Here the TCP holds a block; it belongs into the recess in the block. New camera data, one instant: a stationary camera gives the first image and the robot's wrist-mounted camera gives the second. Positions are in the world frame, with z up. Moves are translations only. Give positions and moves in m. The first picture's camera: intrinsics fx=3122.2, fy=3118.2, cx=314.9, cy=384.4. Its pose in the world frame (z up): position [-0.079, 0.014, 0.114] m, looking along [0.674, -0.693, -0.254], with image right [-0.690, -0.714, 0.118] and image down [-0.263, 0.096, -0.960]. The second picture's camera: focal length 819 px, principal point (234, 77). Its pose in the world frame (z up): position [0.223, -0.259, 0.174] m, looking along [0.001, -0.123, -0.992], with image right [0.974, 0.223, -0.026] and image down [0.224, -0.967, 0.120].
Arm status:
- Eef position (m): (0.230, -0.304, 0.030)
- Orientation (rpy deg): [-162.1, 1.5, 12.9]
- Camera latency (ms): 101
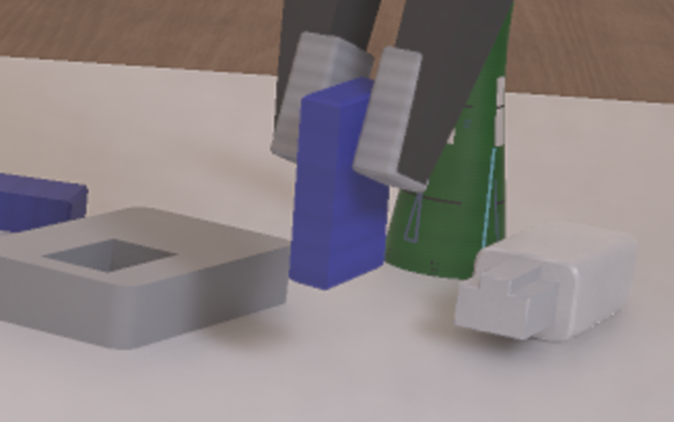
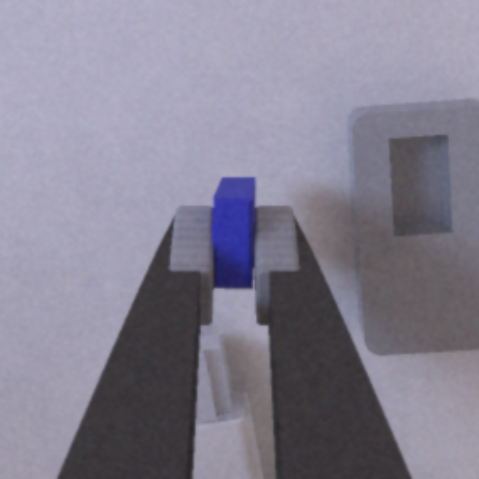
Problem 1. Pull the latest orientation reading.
[-162.1, 1.5, 12.9]
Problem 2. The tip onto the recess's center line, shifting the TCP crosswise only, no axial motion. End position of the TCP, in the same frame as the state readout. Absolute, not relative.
(0.265, -0.291, 0.030)
